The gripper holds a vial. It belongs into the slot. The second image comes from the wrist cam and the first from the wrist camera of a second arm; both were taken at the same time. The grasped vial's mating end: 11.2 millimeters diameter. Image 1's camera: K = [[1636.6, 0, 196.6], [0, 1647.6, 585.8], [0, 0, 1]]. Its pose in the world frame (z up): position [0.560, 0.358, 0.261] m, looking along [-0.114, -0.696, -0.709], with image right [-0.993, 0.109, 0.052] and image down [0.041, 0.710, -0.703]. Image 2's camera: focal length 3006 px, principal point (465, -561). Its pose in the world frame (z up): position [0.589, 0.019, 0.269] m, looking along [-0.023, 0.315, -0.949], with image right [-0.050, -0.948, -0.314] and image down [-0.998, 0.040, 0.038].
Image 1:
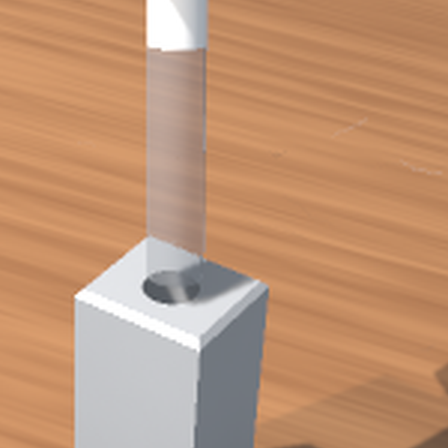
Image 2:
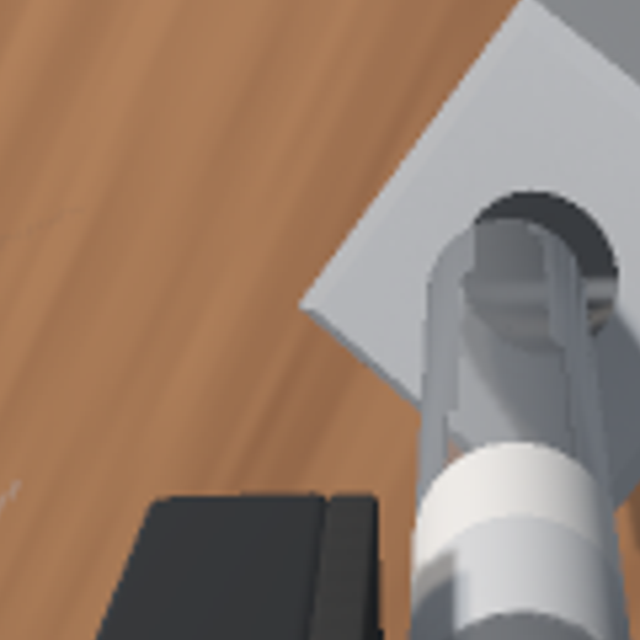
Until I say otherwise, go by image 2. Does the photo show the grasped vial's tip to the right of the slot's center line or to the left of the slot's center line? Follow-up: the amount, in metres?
0.001 m left
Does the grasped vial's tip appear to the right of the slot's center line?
No
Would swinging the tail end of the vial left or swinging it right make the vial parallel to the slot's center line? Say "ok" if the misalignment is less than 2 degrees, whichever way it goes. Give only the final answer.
Left
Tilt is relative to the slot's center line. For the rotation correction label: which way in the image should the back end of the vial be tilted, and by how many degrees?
Left, 18.2°
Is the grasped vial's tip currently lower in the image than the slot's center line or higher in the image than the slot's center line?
Lower
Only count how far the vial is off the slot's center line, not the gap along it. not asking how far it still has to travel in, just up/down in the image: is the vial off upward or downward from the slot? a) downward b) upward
a
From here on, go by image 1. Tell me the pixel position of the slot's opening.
(171, 287)
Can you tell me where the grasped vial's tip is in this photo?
(175, 279)
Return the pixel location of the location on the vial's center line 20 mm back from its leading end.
(176, 179)
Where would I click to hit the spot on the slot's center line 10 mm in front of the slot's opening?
(173, 245)
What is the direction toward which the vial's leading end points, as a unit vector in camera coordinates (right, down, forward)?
[-0.01, 0.89, 0.46]
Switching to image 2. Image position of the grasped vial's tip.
(506, 293)
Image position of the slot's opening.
(538, 272)
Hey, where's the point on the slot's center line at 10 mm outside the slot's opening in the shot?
(496, 317)
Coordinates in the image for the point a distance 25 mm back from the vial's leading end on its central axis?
(510, 417)
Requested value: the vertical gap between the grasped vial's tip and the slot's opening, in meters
0.003
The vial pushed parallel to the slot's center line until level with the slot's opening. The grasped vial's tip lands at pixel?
(518, 281)
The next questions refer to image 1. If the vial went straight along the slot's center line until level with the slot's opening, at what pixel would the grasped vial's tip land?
(175, 291)
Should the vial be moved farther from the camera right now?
Yes
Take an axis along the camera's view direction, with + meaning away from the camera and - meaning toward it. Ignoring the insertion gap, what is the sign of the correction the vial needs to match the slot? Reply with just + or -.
+
